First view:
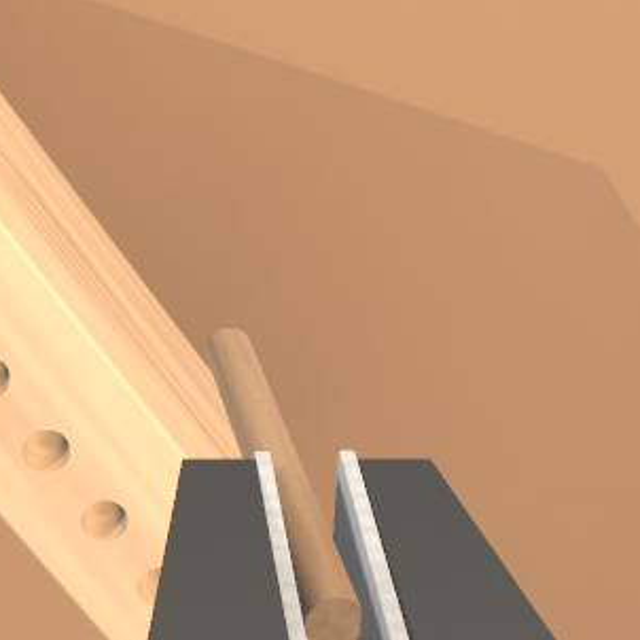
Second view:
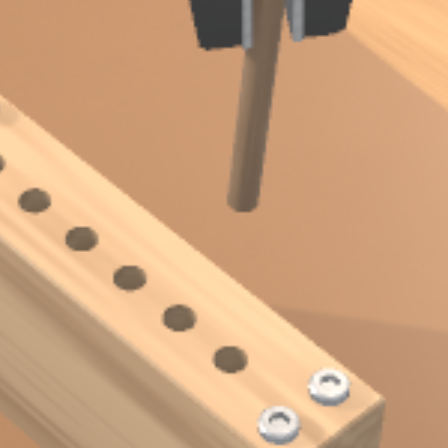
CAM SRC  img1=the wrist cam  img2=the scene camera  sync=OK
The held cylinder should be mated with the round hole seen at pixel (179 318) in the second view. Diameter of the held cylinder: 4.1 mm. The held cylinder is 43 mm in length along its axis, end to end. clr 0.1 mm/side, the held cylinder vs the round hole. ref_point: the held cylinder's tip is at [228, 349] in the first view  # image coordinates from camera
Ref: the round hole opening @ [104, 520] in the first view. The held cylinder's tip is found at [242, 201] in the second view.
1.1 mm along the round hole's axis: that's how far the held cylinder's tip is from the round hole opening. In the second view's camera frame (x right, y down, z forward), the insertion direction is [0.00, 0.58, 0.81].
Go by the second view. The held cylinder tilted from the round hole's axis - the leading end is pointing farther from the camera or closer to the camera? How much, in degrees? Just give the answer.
0 degrees
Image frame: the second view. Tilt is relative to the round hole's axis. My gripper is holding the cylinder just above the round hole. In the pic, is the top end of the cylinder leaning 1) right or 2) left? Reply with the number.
1
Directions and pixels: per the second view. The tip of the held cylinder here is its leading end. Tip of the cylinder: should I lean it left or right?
Right.
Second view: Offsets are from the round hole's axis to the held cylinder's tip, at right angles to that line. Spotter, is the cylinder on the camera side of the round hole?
No
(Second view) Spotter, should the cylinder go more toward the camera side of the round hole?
Yes
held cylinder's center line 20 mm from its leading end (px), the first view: [270, 457]
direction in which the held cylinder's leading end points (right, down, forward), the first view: [-0.12, -0.44, 0.89]
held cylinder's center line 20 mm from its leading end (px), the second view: [257, 86]
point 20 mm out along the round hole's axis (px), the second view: [182, 206]
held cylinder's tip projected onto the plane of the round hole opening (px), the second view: [242, 207]
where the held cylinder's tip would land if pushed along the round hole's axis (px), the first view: [226, 344]
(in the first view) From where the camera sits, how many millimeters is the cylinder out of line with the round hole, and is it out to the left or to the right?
13.6 mm, to the right
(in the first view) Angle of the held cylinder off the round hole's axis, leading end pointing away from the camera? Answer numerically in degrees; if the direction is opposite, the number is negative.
-1
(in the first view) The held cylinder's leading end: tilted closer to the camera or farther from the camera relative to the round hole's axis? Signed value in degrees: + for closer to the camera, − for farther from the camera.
1
